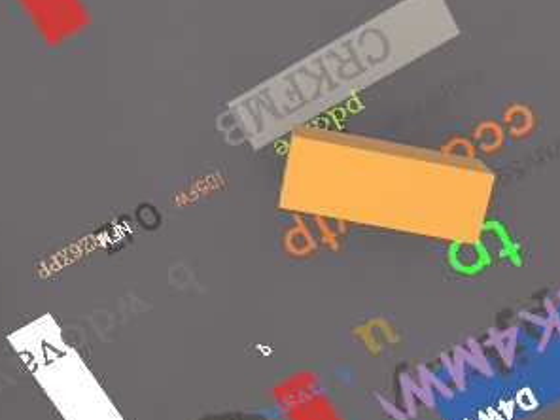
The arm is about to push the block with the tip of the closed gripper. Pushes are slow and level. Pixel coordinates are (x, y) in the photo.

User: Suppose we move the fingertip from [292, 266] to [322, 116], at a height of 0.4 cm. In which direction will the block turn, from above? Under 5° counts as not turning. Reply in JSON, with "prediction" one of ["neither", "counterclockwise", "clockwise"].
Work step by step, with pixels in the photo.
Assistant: In the photo, it goes mostly up.
The center of mass is at [382, 182]. Projected to the push's height, it's at [380, 176].
The push's line passes left of the center of mass.
Pushing up, left of the center of mass, turns it clockwise.
Answer: {"prediction": "clockwise"}
